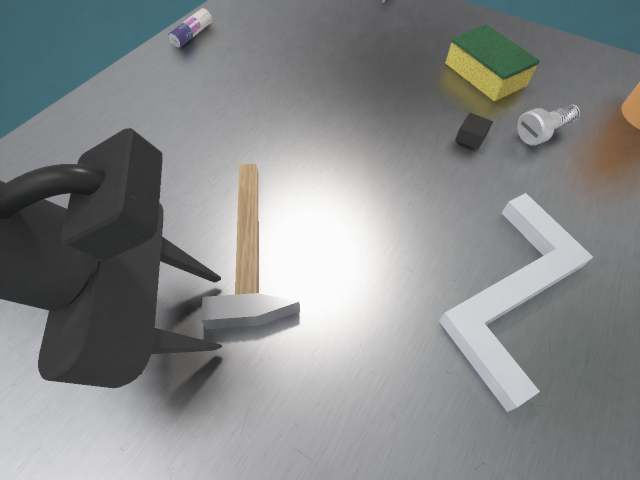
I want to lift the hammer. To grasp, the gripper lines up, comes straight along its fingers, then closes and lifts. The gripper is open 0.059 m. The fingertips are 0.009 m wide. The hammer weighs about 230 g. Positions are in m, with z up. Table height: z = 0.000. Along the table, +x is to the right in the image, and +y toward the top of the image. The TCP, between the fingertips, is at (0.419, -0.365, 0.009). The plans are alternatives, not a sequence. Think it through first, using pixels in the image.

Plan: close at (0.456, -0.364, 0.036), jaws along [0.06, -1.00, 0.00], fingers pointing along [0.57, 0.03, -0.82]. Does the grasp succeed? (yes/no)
Open fingertips: (259, 265) and (258, 333)
Their height above the table: 0.036 m
Way in: clear.
Between the pads: nothing. They close 0.016 m short of it.
Answer: no

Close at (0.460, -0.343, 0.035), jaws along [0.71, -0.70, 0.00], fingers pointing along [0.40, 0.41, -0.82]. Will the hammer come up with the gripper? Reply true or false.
Open fingertips: (242, 253) and (290, 298)
Their height above the table: 0.035 m
Way in: clear.
Between the pads: nothing. They close 0.015 m short of it.
Answer: false

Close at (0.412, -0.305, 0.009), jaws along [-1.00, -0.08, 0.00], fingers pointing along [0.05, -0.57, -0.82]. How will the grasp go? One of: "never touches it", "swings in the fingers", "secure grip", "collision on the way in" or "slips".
Open fingertips: (186, 253) and (251, 248)
Their height above the table: 0.009 m
Way in: a finger hits the hammer at (252, 238).
Answer: collision on the way in
